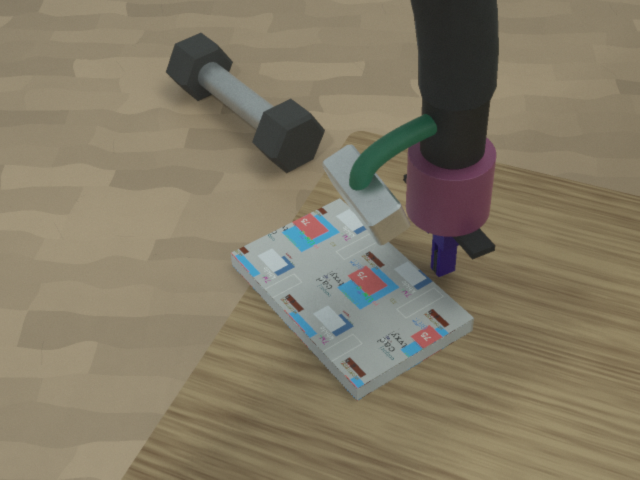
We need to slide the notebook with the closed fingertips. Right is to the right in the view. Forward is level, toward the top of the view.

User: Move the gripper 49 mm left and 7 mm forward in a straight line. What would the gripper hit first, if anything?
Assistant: The notebook
